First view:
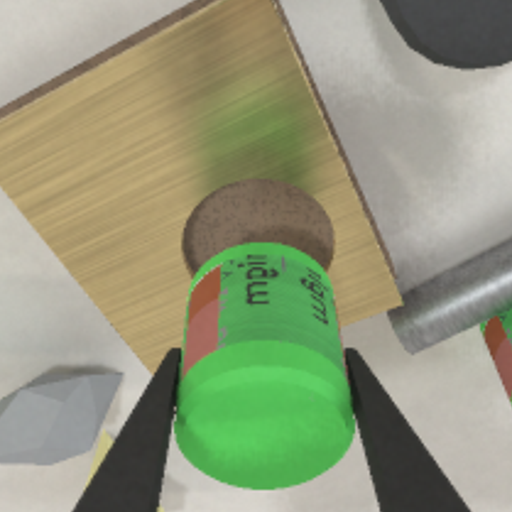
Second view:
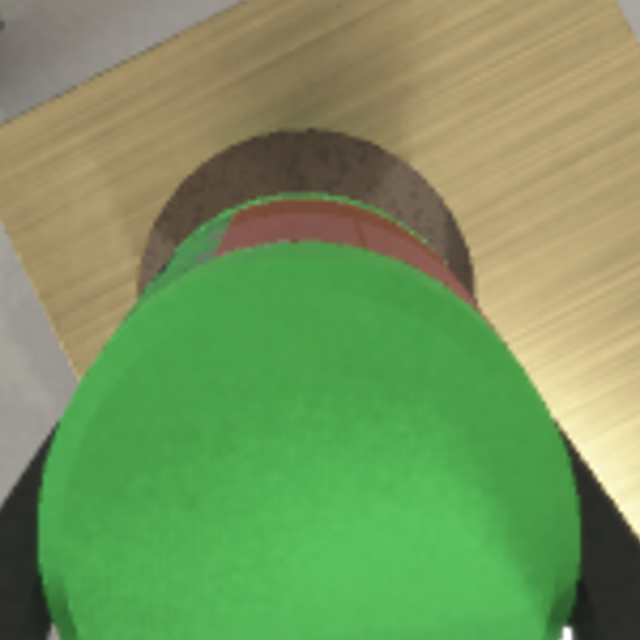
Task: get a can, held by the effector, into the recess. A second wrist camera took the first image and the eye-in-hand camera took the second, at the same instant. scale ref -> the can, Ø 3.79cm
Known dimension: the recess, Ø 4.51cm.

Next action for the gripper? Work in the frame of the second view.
It's lined up and straight, so slide it straight in.

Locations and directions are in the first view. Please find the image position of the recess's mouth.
(258, 248)

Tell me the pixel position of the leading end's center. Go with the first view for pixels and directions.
(260, 300)

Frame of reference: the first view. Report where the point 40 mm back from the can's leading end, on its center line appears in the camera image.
(263, 412)

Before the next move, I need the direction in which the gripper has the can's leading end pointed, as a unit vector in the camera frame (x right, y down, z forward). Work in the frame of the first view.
[0.00, -0.65, 0.76]

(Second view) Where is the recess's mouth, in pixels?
(305, 300)

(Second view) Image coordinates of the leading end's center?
(304, 366)

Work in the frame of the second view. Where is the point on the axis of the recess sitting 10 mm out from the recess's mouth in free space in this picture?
(305, 315)

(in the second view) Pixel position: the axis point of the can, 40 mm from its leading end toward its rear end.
(306, 500)

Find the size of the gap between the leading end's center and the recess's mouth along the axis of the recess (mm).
27.5 mm

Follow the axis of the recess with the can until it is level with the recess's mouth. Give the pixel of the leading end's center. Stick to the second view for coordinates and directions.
(304, 314)

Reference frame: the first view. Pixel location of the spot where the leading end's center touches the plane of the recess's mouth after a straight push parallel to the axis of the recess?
(258, 243)

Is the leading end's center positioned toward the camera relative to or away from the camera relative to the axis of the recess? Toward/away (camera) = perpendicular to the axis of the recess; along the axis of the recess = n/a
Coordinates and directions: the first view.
toward
